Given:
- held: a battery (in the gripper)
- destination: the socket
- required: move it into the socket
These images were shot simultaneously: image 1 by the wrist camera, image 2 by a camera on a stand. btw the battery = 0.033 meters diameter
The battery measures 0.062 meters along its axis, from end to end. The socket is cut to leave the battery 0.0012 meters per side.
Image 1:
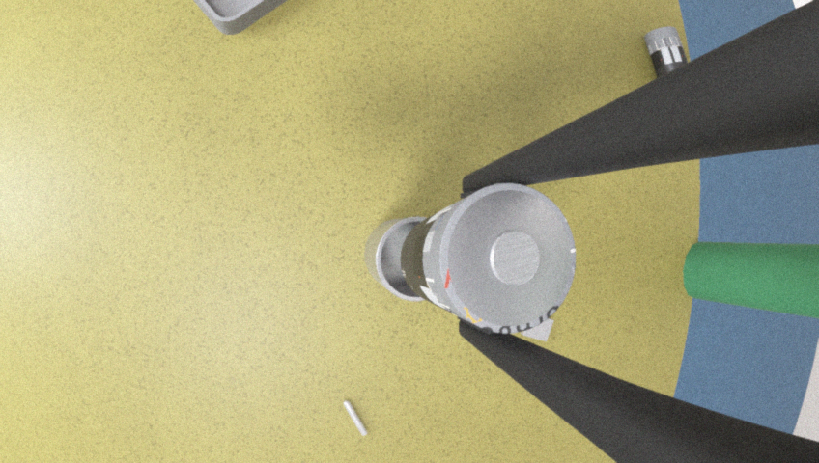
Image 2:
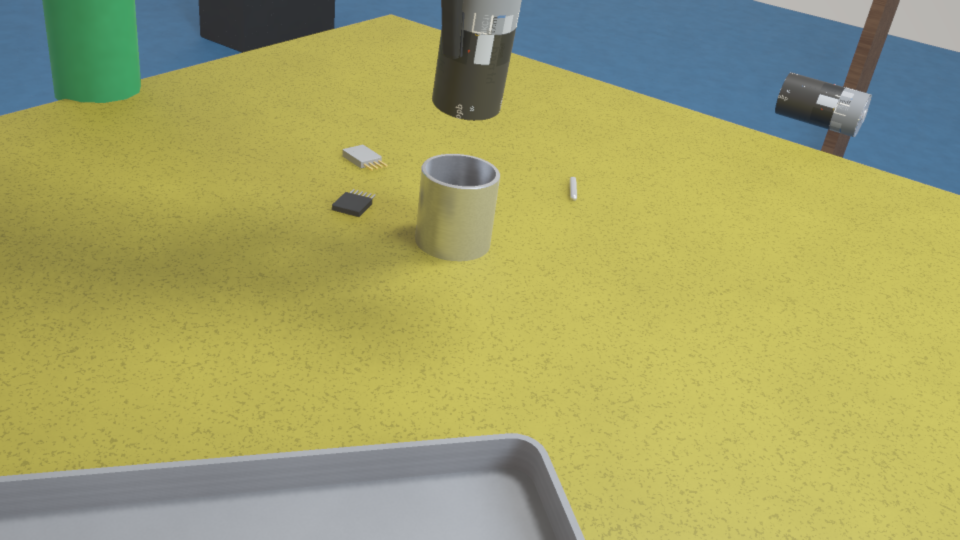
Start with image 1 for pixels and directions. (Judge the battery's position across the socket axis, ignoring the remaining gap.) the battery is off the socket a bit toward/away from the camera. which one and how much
toward, 0.8 mm

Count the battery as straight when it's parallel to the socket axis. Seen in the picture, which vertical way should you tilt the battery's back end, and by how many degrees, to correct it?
Down, 3.2°

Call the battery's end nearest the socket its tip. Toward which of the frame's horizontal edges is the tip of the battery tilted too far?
Toward the bottom edge

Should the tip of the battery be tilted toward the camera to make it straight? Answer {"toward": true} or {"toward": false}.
{"toward": true}

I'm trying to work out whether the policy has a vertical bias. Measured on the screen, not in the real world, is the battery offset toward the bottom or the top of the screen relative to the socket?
Top

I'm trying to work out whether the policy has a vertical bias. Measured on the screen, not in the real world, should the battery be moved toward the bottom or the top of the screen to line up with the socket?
Bottom
